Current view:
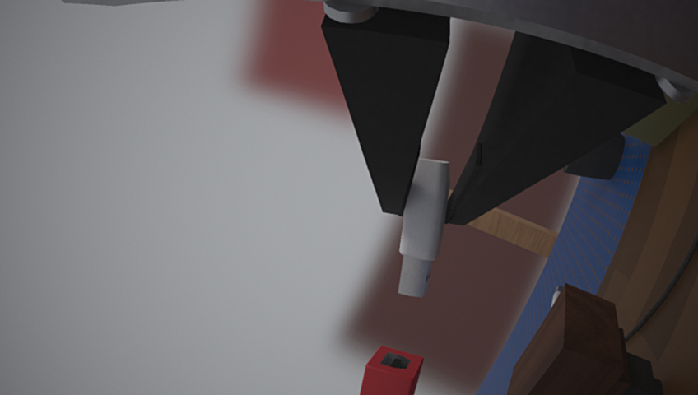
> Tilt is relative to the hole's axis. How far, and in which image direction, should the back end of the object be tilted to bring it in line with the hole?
2.1° to the right
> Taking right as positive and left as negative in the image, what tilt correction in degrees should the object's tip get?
-2.1°
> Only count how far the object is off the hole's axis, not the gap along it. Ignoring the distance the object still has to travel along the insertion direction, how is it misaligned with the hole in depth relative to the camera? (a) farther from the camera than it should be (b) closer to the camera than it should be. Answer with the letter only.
a
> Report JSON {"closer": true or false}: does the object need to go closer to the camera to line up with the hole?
{"closer": true}
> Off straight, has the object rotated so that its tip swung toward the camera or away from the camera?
Away from the camera
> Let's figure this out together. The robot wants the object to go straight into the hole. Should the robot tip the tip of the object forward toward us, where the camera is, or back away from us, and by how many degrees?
Forward toward us, 4.9 degrees.
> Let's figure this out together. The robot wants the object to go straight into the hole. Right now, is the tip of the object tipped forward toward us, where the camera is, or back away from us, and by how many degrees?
Back away from us, 4.9 degrees.
